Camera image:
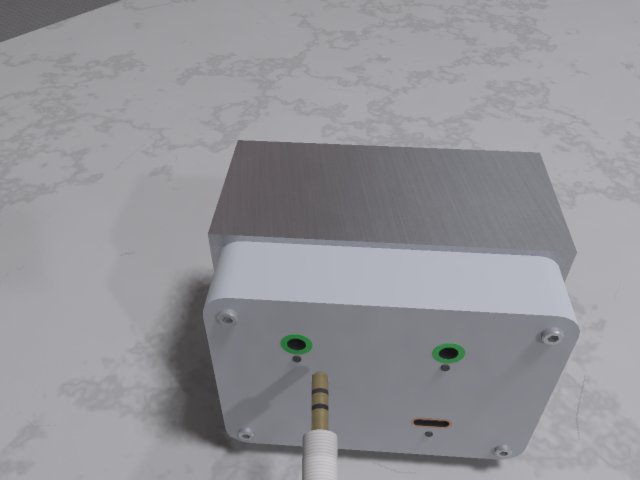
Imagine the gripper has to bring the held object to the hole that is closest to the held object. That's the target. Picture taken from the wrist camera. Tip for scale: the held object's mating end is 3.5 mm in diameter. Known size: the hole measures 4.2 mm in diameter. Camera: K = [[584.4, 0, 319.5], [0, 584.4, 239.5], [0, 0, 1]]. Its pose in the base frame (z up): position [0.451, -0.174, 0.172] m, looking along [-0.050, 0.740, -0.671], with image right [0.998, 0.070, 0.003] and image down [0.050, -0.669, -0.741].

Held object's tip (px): (320, 374)
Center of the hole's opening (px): (296, 344)
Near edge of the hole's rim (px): (296, 338)
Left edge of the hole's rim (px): (286, 343)
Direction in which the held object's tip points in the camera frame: [0.00, -0.73, 0.68]
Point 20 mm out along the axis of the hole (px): (285, 428)
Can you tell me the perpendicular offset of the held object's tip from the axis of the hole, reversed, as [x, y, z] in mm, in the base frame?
[-5.4, 0.0, 4.0]
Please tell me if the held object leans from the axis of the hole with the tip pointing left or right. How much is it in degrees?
Left, 4 deg
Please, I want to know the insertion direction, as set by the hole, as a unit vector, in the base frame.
[0.00, 1.00, 0.00]
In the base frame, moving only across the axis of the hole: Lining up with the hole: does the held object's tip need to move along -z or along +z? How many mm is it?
+z, 4.0 mm
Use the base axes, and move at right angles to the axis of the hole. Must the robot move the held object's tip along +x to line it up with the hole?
No
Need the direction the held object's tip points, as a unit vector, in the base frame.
[-0.07, 0.99, 0.08]
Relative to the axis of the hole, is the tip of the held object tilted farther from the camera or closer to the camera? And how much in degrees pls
Closer, 5 deg
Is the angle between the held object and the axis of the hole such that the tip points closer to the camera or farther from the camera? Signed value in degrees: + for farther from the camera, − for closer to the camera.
-5
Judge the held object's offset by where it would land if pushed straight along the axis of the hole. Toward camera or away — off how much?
3.6 mm away from the camera.
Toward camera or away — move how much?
3.6 mm toward the camera.
